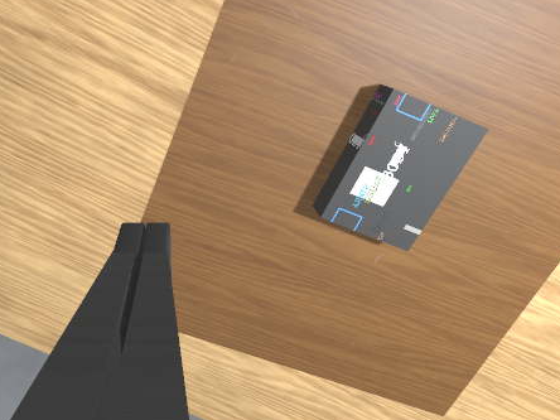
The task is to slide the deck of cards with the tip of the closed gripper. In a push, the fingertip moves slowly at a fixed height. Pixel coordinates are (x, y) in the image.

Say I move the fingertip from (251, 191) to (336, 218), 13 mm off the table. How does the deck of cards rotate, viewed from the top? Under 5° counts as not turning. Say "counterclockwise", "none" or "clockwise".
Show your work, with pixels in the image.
In the image, it goes mostly right.
The center of mass is at (394, 170).
The push's line passes below the center of mass.
Pushing right, below the center of mass, turns it counterclockwise.
Answer: counterclockwise
